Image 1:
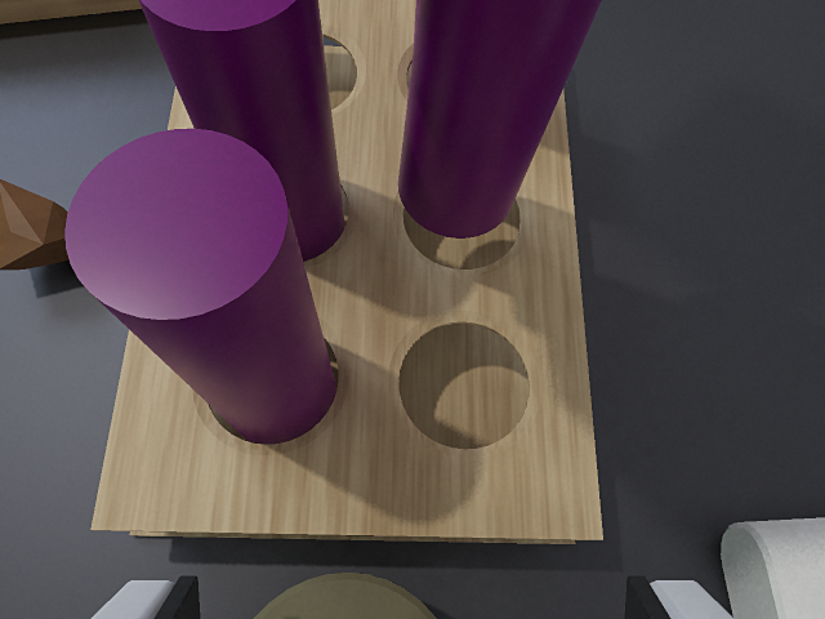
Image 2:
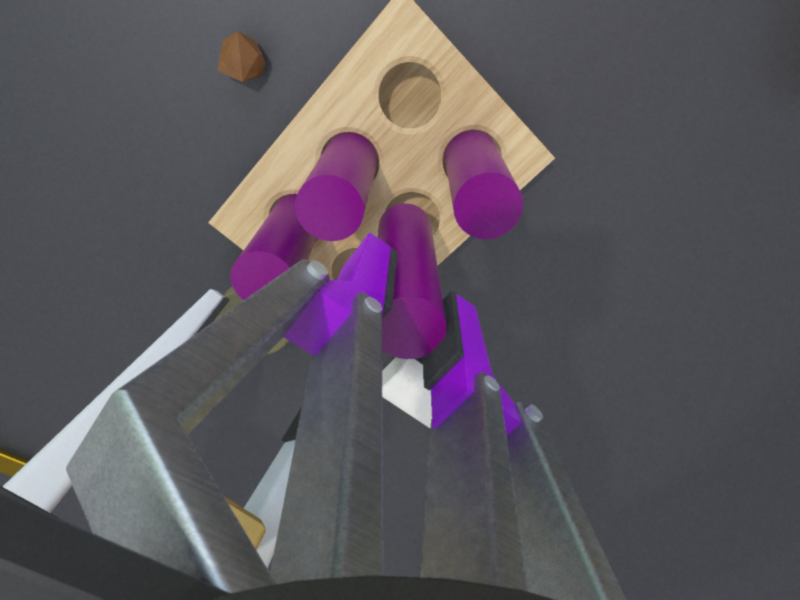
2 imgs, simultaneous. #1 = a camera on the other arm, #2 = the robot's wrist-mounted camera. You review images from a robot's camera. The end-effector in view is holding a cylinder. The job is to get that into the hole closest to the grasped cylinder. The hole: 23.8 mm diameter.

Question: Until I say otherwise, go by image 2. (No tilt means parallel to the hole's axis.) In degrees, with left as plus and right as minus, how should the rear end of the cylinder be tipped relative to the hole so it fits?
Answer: +2°
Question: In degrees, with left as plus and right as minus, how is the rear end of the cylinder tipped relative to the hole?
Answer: -2°
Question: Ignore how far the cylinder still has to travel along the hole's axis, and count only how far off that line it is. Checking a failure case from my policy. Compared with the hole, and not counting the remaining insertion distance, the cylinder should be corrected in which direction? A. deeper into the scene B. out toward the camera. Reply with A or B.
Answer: A
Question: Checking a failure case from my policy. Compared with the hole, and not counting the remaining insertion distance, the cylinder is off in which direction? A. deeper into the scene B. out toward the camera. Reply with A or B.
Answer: B
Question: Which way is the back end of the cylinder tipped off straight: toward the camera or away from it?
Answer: The back end is tipped away from the camera.
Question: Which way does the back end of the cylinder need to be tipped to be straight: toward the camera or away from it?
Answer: The back end needs to be tipped toward the camera.
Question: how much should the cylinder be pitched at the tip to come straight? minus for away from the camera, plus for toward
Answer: -2°
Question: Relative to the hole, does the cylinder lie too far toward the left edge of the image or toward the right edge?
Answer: It lies too far toward the left edge.
